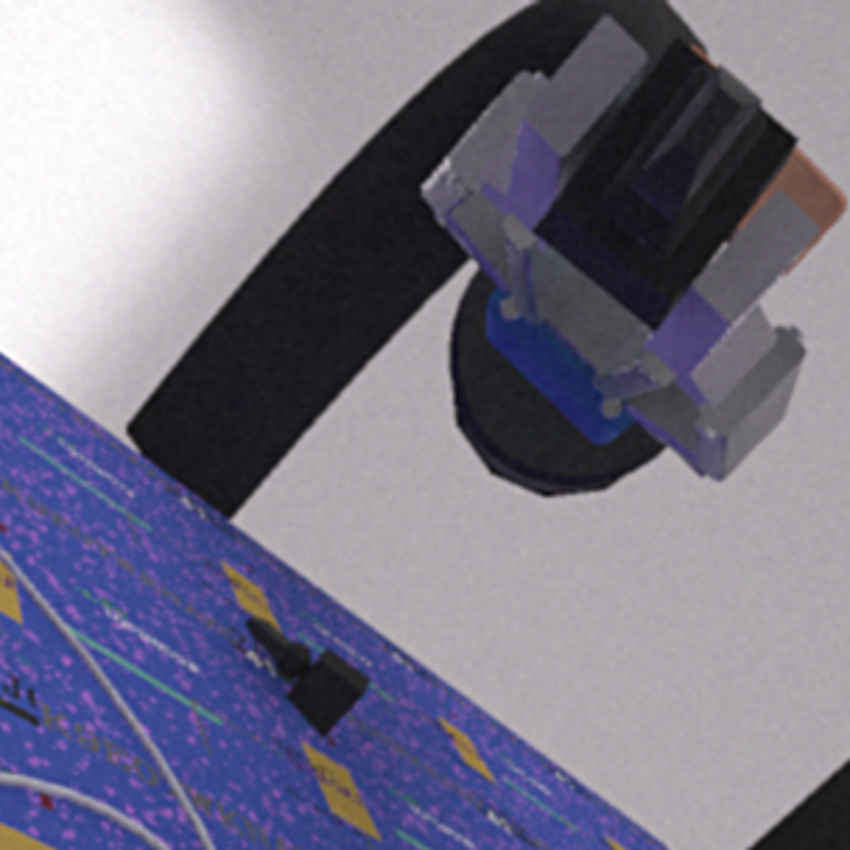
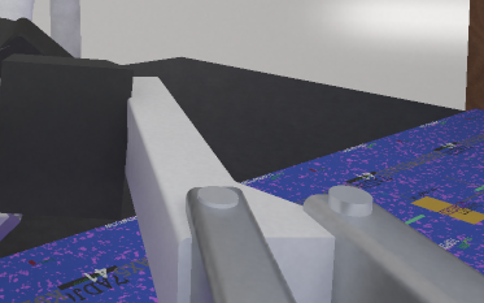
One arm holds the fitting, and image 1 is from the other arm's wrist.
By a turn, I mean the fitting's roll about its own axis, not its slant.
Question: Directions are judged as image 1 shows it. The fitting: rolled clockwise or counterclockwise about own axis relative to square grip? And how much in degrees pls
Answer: counterclockwise, 5°

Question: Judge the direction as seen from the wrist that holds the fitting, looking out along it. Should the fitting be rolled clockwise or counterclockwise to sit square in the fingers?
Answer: counterclockwise

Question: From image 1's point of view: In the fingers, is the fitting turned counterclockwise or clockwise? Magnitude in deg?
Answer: counterclockwise, 5°

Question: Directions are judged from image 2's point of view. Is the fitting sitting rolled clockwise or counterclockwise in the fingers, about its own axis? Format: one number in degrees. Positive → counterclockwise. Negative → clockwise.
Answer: -5
